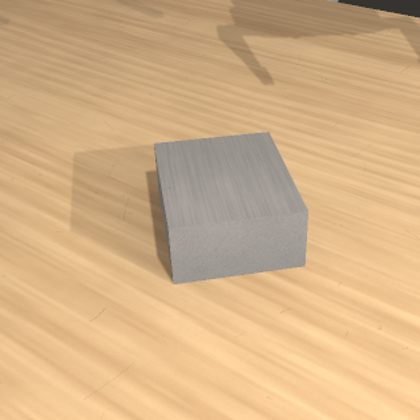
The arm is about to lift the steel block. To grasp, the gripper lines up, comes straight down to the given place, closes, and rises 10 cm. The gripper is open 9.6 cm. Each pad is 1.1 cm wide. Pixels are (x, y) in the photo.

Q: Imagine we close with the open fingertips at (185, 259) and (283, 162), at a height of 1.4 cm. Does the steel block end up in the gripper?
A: No.
